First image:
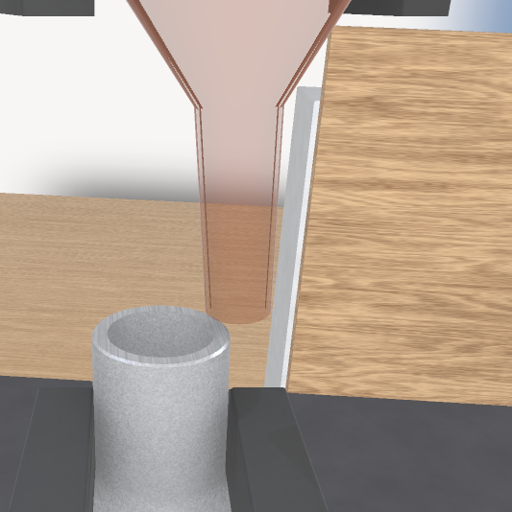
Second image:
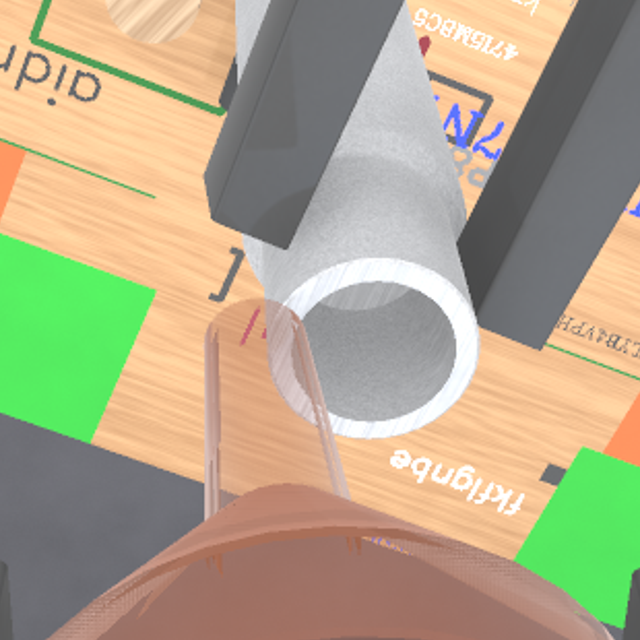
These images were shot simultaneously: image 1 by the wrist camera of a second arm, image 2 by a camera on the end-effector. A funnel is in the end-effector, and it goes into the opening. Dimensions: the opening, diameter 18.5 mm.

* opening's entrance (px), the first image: [160, 332]
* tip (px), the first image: [237, 309]
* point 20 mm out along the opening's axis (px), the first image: [161, 221]
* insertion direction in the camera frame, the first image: [0.01, 0.94, 0.34]
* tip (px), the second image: [255, 343]
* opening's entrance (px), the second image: [374, 353]
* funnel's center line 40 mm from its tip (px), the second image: [287, 578]
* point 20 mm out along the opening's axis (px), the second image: [390, 458]
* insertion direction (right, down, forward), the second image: [-0.03, -0.47, 0.88]
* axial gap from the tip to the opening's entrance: 0.31 cm
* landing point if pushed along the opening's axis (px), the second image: [254, 328]
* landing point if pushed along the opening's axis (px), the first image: [237, 325]

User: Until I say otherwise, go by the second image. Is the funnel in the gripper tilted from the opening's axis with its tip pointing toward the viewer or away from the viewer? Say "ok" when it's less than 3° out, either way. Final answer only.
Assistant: ok

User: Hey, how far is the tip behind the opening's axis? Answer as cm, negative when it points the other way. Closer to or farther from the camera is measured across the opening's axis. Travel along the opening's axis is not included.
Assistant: -0.47

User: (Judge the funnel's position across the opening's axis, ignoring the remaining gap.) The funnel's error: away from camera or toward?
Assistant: Toward the camera.

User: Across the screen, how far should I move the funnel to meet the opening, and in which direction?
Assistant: 12.8 mm to the right

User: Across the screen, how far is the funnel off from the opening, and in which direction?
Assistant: 12.8 mm to the left

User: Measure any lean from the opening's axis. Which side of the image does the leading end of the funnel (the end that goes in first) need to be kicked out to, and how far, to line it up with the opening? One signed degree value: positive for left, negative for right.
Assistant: -3°

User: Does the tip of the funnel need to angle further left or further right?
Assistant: Further right

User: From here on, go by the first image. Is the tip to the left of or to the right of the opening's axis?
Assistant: right

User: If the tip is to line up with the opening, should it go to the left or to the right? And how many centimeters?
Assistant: left, 1.32 cm
